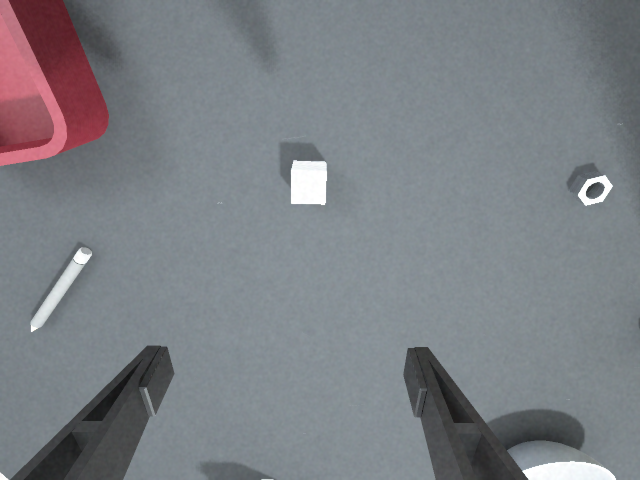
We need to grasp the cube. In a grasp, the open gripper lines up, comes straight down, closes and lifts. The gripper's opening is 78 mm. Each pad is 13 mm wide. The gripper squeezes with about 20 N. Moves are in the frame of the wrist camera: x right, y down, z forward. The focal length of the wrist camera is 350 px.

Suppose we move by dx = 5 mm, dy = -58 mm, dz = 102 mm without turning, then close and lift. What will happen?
The fingers miss it, and close on air.

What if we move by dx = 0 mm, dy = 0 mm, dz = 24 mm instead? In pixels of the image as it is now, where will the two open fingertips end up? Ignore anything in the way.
(196, 339) and (390, 340)

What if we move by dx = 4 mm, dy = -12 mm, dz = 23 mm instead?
(206, 309) and (401, 311)
